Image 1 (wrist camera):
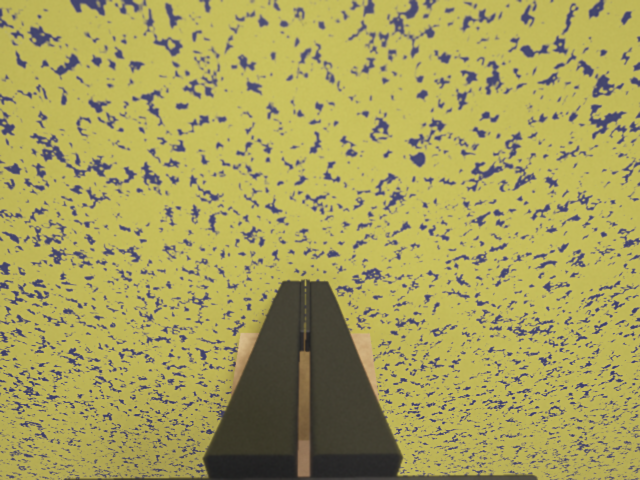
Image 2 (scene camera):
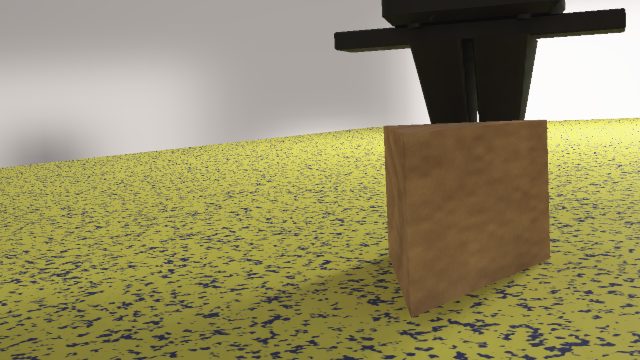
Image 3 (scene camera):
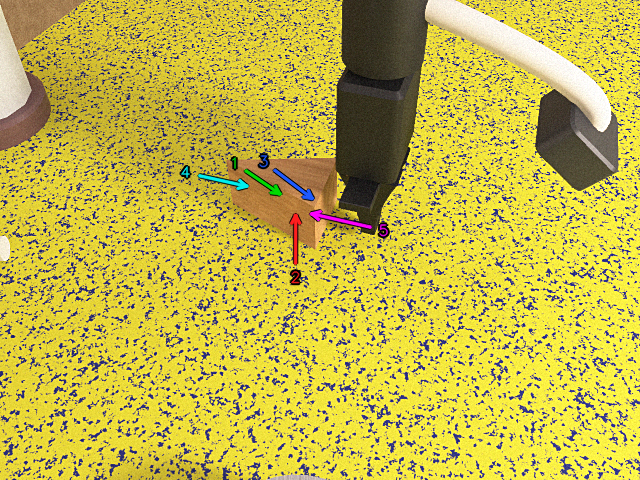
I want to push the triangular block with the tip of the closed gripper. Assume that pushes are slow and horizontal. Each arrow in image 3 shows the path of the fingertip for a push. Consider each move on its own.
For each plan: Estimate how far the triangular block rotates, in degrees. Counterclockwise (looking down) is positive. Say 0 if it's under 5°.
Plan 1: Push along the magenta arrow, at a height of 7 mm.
0
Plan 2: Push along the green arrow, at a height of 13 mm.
30
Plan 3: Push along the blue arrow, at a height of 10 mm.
-19
